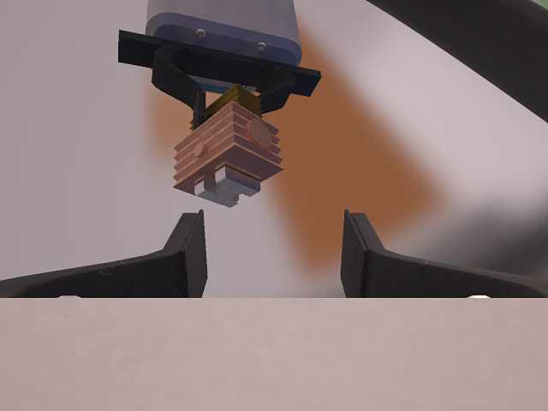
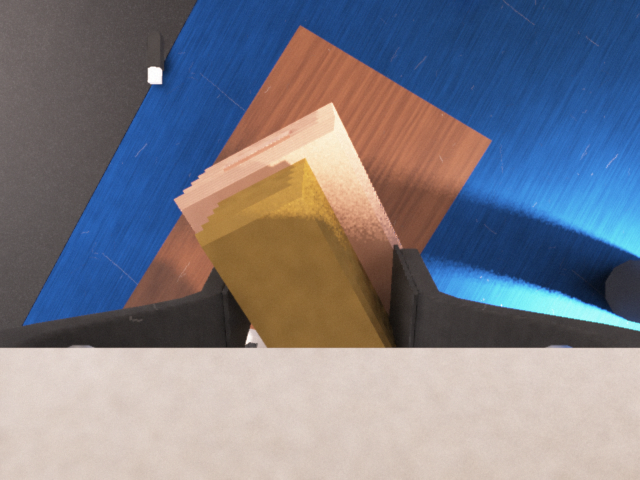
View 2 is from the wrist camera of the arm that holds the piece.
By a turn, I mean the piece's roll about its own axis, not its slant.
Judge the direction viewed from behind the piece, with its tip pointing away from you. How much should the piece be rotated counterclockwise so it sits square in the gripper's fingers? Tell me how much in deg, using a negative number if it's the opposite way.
-27.3
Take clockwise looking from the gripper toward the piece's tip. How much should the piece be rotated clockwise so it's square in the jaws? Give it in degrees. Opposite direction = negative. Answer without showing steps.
27.3
